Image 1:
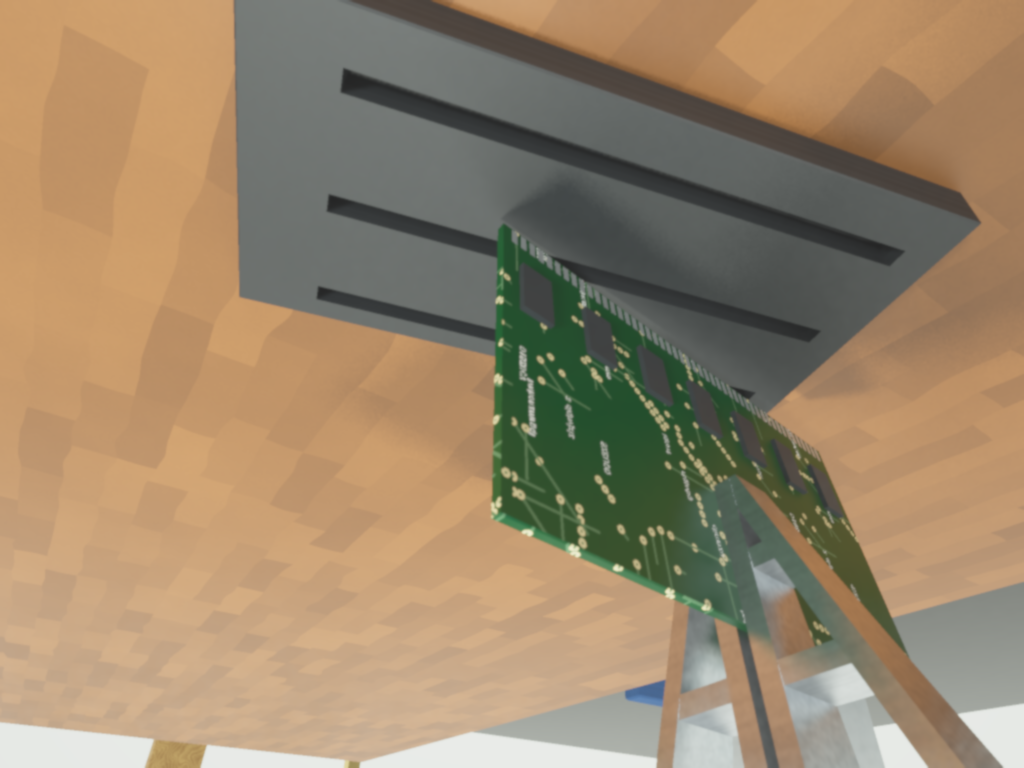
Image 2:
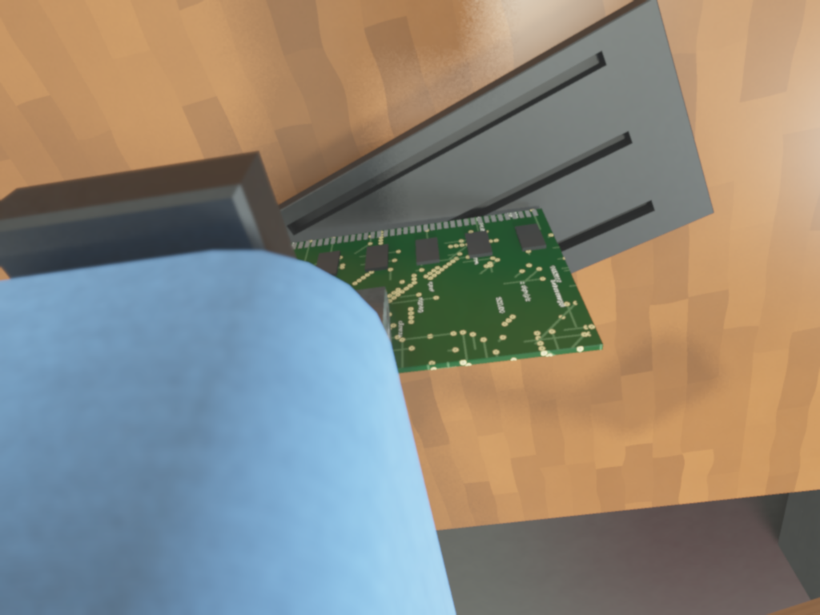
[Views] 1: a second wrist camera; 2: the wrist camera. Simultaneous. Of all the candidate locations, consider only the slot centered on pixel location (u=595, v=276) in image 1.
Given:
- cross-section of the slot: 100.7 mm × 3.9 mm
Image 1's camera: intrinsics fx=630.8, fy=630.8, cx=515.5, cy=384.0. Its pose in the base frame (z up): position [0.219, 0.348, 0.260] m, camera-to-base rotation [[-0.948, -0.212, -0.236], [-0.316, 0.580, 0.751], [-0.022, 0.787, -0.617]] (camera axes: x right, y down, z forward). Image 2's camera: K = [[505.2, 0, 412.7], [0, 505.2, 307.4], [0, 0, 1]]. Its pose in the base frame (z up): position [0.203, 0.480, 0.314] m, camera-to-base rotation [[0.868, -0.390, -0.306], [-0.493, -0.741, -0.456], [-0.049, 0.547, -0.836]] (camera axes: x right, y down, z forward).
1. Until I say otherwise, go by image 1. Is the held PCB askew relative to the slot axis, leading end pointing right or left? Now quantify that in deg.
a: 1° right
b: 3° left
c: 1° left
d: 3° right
b

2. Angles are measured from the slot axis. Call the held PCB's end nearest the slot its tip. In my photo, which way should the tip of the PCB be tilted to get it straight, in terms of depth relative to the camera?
Toward the camera

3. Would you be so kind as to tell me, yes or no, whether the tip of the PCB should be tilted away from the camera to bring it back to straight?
No

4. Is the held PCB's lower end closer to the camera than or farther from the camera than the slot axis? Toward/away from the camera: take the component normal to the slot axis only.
Farther

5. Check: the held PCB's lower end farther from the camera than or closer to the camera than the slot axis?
Farther

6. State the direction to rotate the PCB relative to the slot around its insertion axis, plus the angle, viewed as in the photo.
counterclockwise, 21°

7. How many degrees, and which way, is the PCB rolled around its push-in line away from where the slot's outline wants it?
21° clockwise.
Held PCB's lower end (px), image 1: (685, 358)
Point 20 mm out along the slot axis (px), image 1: (601, 355)
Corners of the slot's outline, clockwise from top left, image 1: (331, 194), (819, 330), (807, 342), (329, 212)
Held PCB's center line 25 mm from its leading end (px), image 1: (712, 452)
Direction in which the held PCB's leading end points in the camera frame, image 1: [-0.01, -0.71, 0.71]
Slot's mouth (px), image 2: (465, 218)
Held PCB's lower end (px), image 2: (377, 233)
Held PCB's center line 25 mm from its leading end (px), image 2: (373, 281)
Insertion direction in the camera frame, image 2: [0.05, -0.55, 0.84]
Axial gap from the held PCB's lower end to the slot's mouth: 5.1 mm
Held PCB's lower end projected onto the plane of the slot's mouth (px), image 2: (379, 226)
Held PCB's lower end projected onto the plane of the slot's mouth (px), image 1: (681, 340)
